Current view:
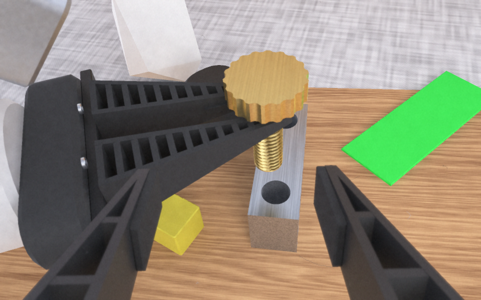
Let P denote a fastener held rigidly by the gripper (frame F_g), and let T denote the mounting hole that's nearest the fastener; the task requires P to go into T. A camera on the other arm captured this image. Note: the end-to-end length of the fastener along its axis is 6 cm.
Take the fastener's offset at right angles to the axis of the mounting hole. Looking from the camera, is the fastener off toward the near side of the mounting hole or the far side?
Far side
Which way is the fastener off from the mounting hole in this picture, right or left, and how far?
Left, 3.7 mm
